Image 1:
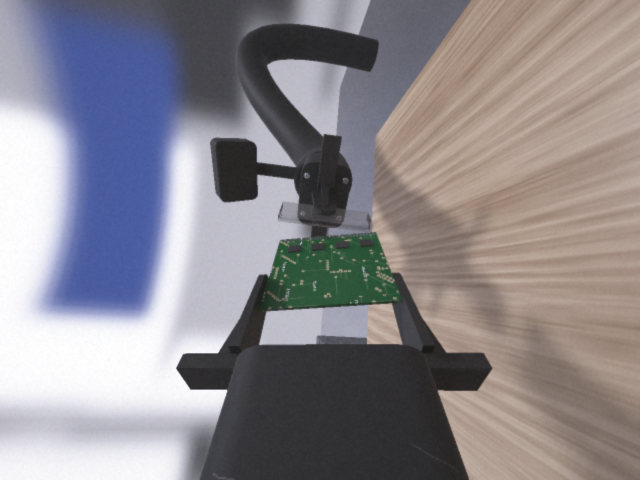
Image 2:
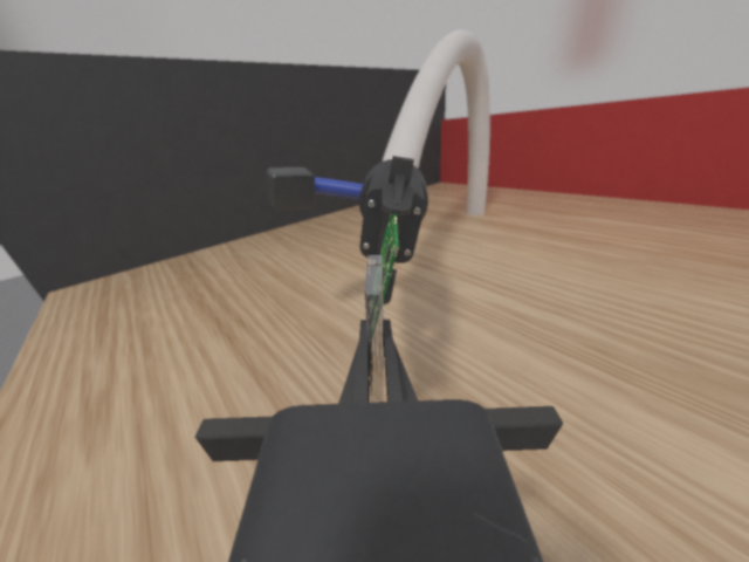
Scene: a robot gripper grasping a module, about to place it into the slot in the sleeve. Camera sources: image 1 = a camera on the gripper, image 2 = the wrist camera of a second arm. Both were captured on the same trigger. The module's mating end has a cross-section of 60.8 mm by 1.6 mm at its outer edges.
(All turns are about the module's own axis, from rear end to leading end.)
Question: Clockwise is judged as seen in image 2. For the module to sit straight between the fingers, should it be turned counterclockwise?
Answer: yes
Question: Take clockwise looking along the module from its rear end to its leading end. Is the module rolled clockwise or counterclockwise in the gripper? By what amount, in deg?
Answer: counterclockwise, 3.9 deg
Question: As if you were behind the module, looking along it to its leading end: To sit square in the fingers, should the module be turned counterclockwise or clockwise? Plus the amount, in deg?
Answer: clockwise, 3.9 deg
